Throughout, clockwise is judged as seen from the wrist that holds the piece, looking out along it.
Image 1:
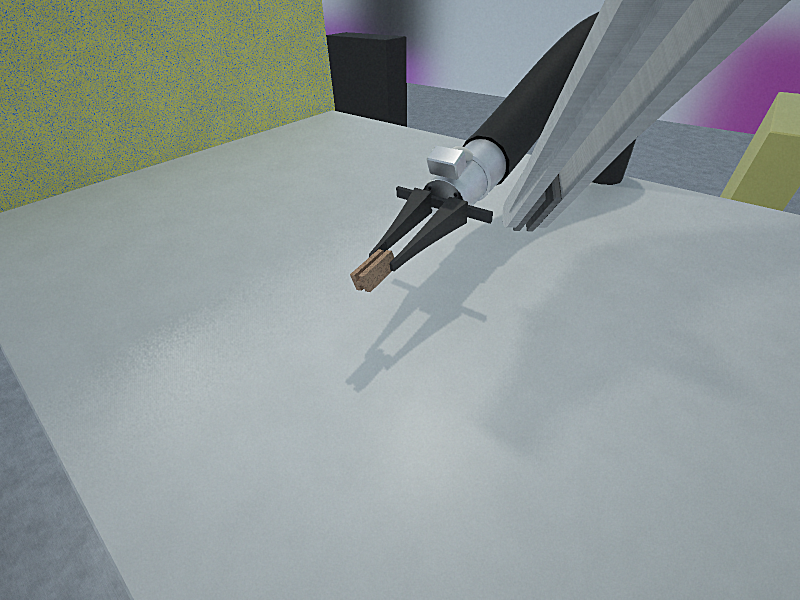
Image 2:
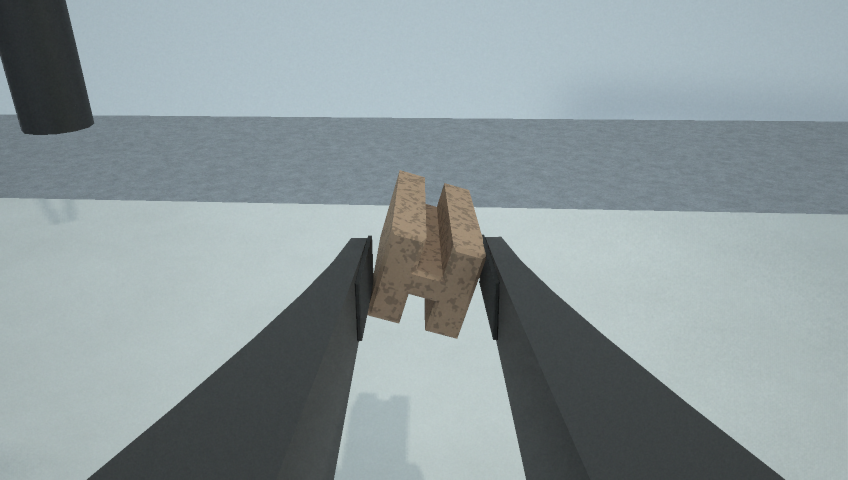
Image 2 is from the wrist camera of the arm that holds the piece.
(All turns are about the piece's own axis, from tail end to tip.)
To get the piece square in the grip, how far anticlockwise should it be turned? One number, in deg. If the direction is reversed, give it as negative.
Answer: 17
